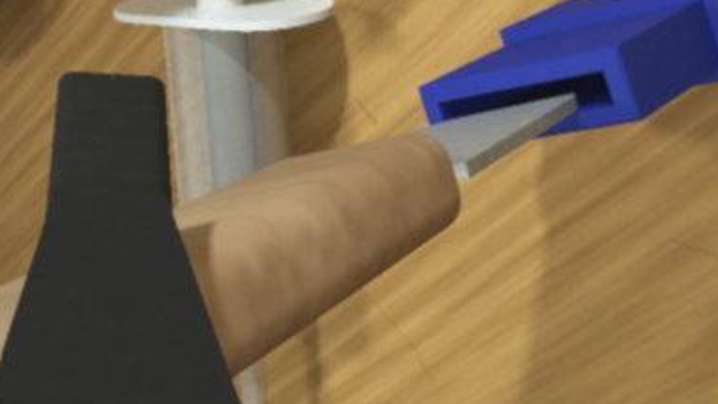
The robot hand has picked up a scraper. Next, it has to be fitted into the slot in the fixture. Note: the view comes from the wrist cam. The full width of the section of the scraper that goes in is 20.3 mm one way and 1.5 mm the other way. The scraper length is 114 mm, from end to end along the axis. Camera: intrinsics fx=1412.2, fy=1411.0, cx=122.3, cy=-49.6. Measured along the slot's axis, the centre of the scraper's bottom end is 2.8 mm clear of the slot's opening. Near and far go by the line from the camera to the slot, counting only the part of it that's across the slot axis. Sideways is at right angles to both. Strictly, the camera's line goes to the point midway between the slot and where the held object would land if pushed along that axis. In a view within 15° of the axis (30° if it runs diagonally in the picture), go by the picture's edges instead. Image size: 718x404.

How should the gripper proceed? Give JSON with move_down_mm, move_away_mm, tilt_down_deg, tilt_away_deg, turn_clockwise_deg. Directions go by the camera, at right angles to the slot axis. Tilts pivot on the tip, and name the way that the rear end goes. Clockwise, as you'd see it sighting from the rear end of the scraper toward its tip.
{"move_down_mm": 0.0, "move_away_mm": -0.1, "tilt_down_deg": 0, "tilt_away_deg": 11, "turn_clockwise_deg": 0}
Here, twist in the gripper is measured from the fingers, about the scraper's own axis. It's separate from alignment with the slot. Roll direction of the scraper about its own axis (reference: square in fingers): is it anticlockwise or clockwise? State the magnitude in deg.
30 deg anticlockwise
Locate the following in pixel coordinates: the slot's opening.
(521, 103)
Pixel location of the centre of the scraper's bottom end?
(511, 109)
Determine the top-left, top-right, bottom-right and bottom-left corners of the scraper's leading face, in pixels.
(449, 120), (574, 93), (576, 99), (451, 125)
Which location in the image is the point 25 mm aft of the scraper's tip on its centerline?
(442, 148)
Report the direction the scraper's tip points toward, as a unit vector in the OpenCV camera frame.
[0.53, -0.07, 0.85]
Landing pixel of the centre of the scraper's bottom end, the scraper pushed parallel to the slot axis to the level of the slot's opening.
(521, 104)
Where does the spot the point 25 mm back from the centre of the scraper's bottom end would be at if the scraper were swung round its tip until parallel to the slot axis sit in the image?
(408, 167)
